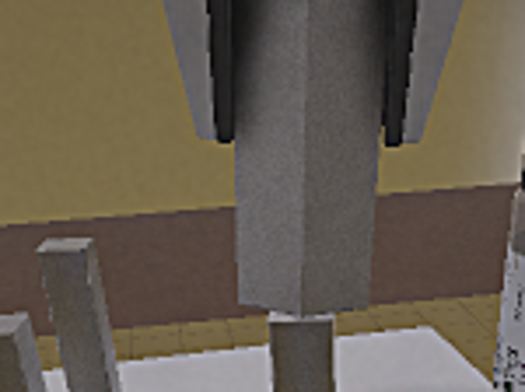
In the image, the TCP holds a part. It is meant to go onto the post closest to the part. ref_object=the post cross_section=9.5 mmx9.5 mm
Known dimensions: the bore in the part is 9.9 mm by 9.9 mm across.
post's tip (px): (301, 310)
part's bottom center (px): (304, 296)
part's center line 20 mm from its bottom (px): (309, 124)
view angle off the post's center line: 74.1 degrees
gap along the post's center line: 3 mm
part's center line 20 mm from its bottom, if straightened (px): (298, 124)
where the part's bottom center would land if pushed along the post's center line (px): (305, 318)
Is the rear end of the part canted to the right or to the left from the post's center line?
right
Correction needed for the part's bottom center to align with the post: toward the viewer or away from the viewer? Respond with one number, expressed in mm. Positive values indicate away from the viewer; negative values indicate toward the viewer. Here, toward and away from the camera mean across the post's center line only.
4
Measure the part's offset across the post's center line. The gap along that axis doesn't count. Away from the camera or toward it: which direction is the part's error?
Toward the camera.
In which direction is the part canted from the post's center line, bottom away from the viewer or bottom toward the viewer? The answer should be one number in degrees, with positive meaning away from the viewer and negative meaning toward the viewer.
0.1
